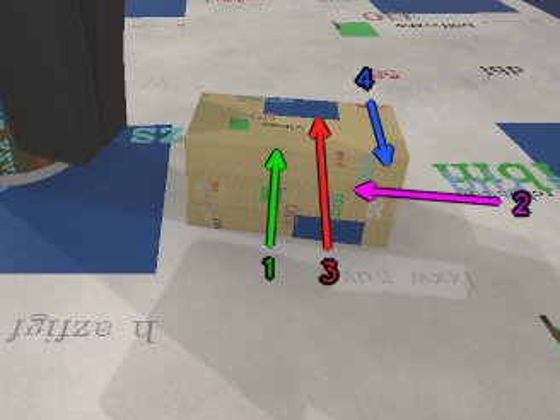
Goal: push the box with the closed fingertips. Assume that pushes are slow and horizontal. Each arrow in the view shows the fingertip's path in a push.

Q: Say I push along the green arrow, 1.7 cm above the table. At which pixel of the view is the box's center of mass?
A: (288, 165)

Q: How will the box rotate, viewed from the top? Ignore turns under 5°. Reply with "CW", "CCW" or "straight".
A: CW
